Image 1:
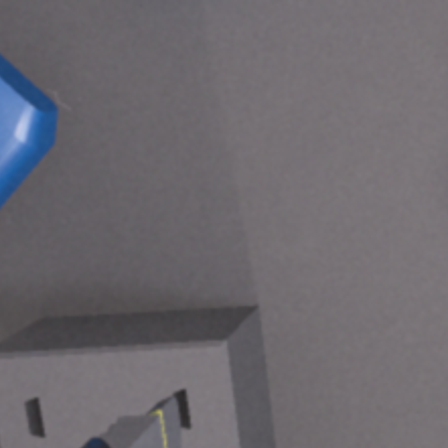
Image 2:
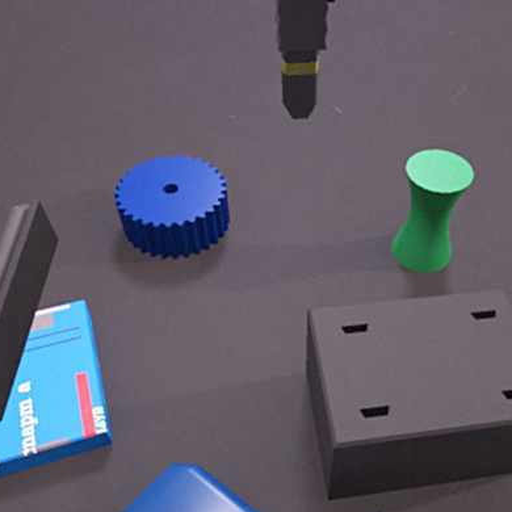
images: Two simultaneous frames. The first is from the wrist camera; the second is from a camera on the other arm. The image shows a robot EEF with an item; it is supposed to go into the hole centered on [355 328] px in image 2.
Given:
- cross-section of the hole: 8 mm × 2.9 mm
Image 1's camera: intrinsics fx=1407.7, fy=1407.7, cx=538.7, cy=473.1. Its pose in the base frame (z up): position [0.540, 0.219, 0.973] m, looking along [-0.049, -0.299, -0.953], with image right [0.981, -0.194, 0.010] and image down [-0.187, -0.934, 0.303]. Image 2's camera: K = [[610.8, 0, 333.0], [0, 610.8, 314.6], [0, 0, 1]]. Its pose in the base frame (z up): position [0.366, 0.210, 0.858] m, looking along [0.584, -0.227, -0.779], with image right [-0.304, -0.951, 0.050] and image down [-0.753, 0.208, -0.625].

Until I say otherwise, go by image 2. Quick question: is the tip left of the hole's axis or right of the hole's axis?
left
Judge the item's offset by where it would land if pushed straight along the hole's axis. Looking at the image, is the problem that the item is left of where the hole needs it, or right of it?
It's left of it.
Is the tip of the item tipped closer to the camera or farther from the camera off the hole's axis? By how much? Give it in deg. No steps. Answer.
0 deg
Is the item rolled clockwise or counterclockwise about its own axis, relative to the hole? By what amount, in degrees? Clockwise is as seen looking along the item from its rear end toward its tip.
0 deg
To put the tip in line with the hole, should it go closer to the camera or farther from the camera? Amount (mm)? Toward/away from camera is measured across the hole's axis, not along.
closer, 11.7 mm
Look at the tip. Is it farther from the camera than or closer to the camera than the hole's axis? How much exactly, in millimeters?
farther, 11.7 mm
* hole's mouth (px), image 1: [181, 409]
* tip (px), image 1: [174, 416]
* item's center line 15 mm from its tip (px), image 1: [147, 446]
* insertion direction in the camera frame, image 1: [-0.01, -0.30, 0.95]
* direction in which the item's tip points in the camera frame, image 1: [-0.01, -0.30, 0.95]
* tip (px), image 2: [300, 117]
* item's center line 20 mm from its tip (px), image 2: [301, 28]
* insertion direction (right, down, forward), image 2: [-0.05, 0.62, 0.78]
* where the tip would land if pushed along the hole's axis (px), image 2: [298, 294]
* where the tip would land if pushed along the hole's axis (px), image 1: [252, 329]
